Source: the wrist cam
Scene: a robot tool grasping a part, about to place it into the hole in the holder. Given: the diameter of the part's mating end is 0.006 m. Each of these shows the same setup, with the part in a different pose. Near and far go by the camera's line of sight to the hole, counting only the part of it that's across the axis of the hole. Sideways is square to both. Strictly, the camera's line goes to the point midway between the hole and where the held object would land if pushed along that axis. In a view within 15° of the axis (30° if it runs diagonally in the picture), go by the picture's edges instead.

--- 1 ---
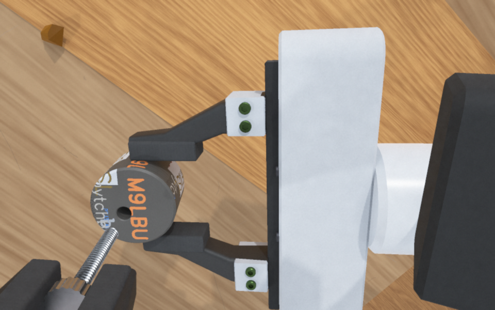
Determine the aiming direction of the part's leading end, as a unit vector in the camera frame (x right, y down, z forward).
[-0.04, -0.33, 0.94]

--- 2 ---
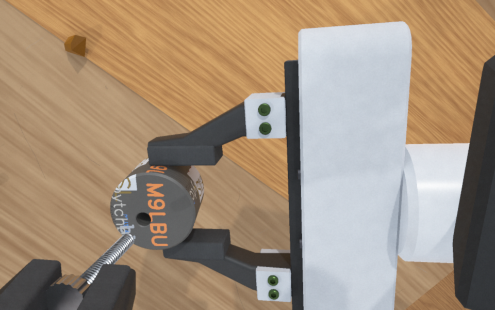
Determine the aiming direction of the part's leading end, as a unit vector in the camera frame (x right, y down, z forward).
[0.13, -0.23, 0.96]

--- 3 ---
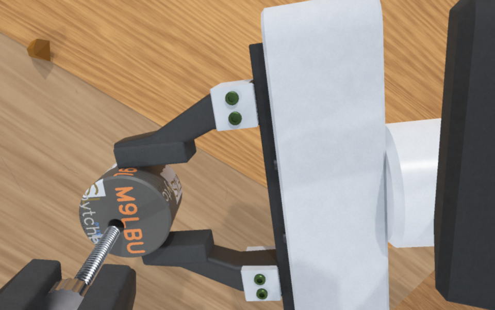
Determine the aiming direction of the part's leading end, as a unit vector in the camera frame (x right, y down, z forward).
[-0.02, -0.35, 0.94]

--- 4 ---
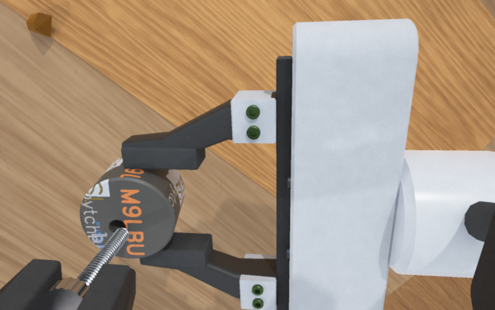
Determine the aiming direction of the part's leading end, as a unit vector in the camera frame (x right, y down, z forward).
[0.09, -0.33, 0.94]
